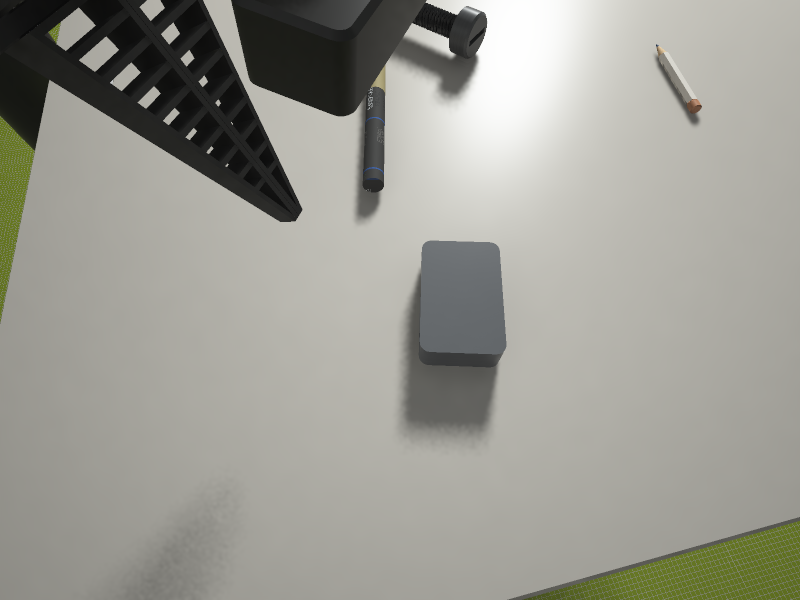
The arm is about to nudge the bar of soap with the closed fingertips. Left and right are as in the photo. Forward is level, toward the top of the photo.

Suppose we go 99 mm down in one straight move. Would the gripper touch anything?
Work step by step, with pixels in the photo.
Path of the gripper's tip: (291, 215) to (323, 302)
Height above the table: 80 mm to -19 mm
After 78 mm, a finger hits the table at (311, 287).
Answer: Yes.
